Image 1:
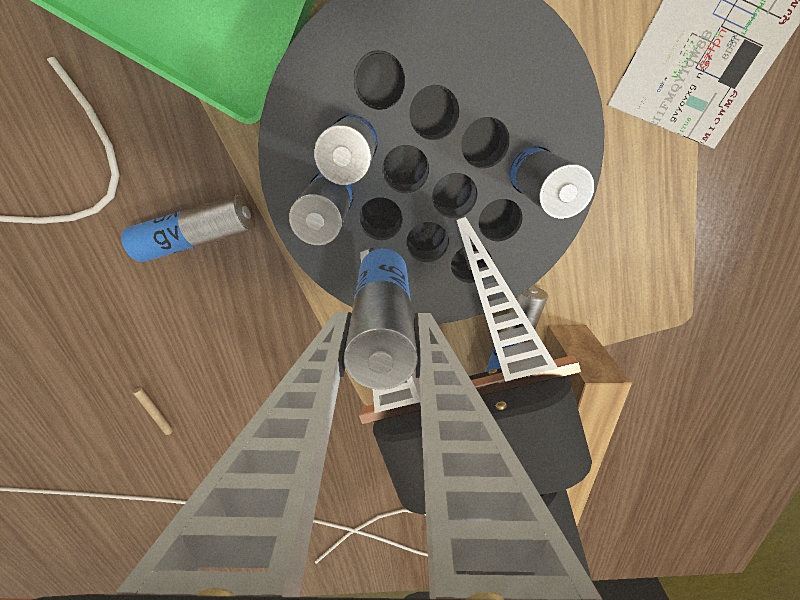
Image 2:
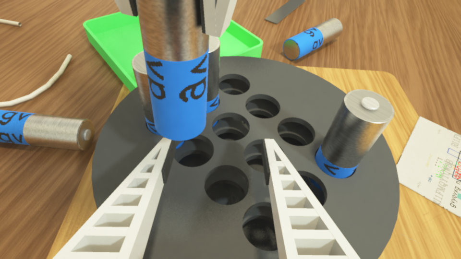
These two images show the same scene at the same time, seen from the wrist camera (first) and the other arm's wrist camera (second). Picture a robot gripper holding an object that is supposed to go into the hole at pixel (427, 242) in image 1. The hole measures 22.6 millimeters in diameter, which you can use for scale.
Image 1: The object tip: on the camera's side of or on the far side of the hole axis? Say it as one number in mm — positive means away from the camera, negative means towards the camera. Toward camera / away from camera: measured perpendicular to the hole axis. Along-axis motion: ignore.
-1.8
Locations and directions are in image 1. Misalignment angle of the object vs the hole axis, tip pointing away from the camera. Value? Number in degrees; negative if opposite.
+3
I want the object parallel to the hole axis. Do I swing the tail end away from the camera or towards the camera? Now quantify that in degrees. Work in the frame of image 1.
Away, 3°
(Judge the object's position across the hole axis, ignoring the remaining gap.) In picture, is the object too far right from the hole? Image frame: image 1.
No
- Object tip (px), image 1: [383, 270]
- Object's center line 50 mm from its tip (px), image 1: [381, 326]
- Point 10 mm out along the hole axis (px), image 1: [429, 249]
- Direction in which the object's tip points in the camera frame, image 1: [-0.03, -0.44, 0.90]
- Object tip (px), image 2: [180, 122]
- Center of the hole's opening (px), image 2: [226, 183]
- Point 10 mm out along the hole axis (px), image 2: [227, 173]
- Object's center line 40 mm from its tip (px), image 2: [175, 32]
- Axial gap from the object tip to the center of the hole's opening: 35.4 mm
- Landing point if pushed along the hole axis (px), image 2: [186, 168]
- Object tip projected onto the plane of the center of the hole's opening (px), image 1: [385, 242]
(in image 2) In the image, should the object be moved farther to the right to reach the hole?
Yes
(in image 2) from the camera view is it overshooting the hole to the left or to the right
to the left
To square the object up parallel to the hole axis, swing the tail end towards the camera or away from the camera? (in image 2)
Towards
